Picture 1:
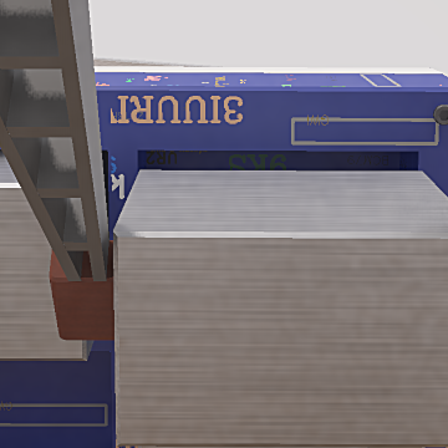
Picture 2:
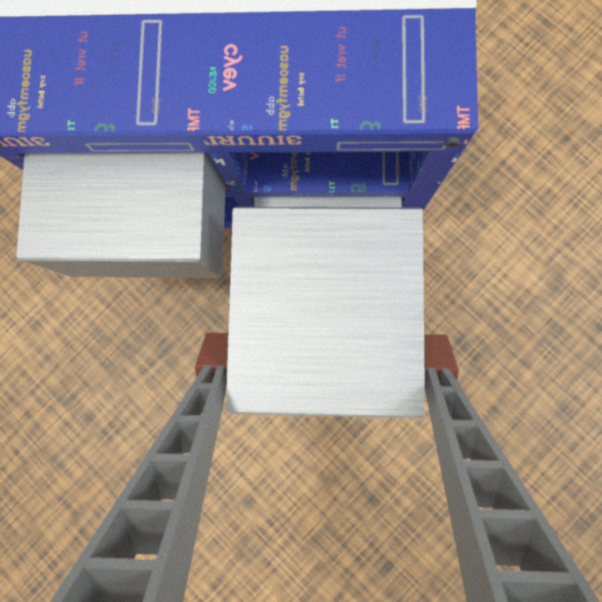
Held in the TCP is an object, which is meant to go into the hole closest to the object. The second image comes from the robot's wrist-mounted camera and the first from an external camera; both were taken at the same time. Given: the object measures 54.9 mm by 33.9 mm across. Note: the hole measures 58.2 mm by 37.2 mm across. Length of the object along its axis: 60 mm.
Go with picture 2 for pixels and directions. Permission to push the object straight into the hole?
Yes. It's lined up and straight, so guide it straight in.
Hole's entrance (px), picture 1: (277, 238)
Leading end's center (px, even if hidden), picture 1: (280, 254)
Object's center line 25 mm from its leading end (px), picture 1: (285, 286)
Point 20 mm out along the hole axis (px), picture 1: (281, 260)
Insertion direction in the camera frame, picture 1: [-0.01, -0.21, 0.98]
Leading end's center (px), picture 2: (326, 221)
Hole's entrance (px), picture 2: (327, 173)
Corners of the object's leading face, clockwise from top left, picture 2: (236, 206), (419, 207), (403, 233), (251, 232)
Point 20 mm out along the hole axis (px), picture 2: (327, 234)
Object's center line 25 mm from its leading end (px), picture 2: (325, 298)
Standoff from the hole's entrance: 15.8 mm
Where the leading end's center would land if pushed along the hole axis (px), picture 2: (327, 173)
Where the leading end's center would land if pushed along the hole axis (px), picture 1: (276, 238)
